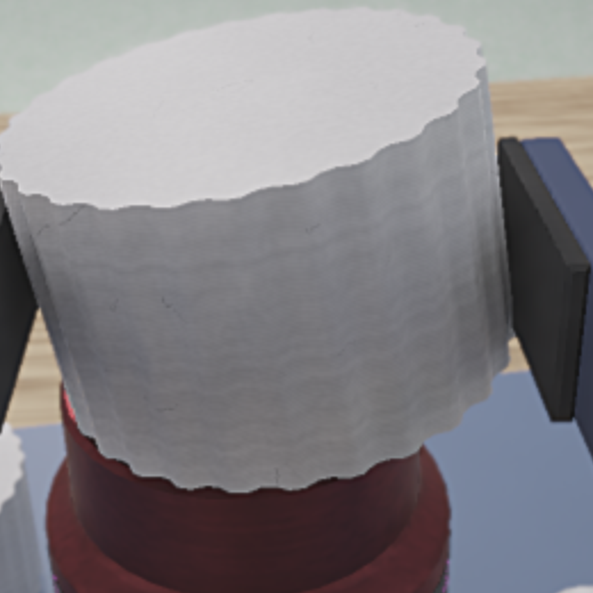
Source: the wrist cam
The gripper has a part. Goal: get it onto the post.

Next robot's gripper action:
Swing the part's back end 9 deg right, pivoting on its bottom. Move the part 5.0 mm left and 2.9 mm away from the camera. Then slide it straight on.

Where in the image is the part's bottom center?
[283, 341]

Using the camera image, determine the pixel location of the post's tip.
[237, 371]

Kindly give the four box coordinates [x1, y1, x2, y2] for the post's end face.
[65, 282, 414, 487]

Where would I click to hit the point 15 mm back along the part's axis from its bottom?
[256, 214]

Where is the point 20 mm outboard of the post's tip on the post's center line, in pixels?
[228, 206]

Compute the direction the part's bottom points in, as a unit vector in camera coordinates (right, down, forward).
[0.23, 0.88, 0.42]

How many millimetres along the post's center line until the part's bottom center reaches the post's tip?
5.5 mm

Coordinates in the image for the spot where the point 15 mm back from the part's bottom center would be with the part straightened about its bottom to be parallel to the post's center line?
[279, 212]

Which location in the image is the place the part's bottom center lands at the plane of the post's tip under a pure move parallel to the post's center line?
[285, 385]
